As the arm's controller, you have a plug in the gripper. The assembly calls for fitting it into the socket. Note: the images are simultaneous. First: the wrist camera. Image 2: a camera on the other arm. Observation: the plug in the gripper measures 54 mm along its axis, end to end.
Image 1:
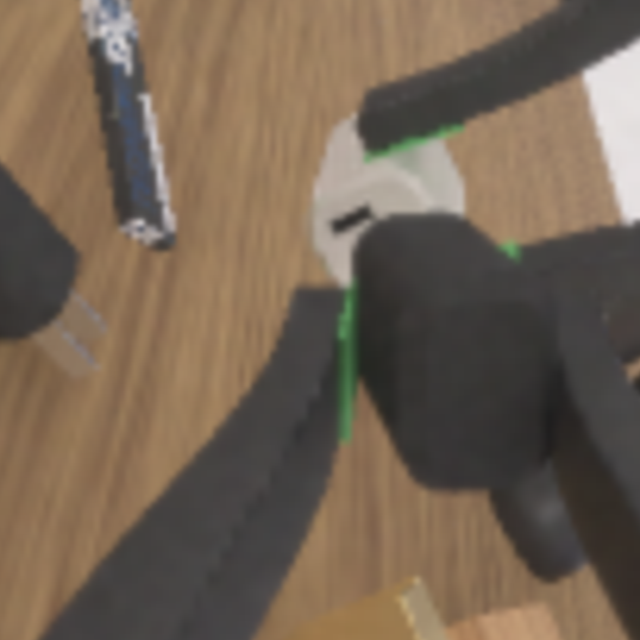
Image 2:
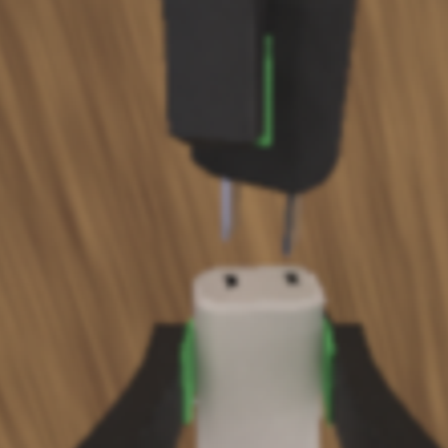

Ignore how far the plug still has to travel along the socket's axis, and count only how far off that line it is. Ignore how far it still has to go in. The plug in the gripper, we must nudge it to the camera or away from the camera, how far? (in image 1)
Away from the camera, 2 mm.
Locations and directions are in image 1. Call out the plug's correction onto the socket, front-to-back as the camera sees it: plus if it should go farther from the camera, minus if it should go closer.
+2 mm
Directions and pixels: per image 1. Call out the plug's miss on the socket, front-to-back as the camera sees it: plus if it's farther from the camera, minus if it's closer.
-2 mm
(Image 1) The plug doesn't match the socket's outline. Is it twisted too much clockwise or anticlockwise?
clockwise
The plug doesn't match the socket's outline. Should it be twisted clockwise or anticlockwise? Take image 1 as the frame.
anticlockwise
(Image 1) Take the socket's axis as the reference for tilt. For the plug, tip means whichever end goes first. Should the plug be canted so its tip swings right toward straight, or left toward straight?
Right
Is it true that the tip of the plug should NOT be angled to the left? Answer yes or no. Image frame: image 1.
yes
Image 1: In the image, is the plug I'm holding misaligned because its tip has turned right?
No
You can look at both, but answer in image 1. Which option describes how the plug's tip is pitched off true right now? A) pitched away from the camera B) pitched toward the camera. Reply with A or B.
A
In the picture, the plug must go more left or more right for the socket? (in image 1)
More left
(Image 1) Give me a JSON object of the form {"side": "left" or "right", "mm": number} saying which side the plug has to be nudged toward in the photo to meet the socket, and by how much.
{"side": "left", "mm": 4}
